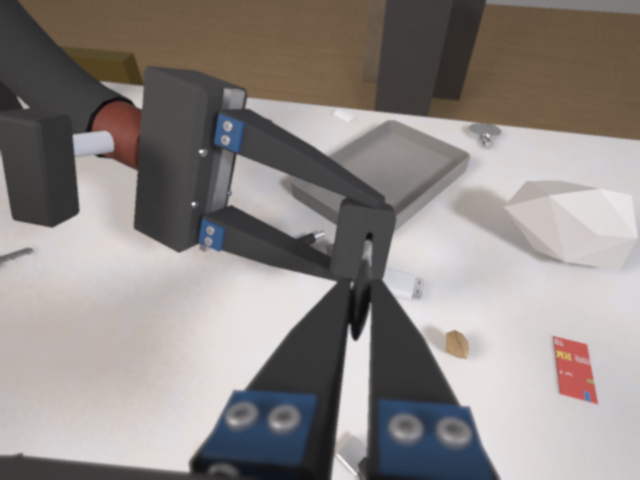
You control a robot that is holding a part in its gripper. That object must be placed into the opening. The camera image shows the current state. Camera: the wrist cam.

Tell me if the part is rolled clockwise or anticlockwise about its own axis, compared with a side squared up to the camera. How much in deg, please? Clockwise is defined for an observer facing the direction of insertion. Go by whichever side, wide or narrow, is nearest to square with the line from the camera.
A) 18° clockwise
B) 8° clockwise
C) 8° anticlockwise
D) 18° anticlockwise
C

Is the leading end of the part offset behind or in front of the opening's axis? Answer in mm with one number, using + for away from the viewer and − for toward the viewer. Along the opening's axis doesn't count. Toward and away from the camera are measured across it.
-5.9

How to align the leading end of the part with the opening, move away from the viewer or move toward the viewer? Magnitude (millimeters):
5.9 mm away

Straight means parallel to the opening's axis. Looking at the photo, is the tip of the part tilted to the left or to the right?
To the right.

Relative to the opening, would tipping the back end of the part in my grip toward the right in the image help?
Yes

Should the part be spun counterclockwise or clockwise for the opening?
Clockwise

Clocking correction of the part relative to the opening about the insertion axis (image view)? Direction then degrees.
CW 10 deg

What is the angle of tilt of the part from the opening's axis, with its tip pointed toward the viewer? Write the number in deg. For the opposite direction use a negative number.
3

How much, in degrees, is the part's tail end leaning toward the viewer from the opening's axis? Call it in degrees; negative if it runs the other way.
-3

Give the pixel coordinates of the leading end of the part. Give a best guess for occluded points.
(368, 254)

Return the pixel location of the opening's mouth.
(367, 246)

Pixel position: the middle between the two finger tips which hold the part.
(361, 291)

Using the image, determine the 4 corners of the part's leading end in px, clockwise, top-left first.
(365, 240), (371, 240), (371, 267), (365, 267)

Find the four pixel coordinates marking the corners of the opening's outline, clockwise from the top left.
(366, 232), (373, 233), (368, 260), (361, 259)

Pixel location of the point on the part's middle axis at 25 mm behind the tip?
(363, 281)

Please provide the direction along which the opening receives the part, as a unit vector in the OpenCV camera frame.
[0.09, -0.37, 0.92]

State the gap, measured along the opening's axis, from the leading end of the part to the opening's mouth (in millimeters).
23.8

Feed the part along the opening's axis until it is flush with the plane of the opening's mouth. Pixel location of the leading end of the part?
(367, 236)

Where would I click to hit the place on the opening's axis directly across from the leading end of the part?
(368, 265)

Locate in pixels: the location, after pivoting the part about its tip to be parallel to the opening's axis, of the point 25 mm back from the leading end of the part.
(369, 278)
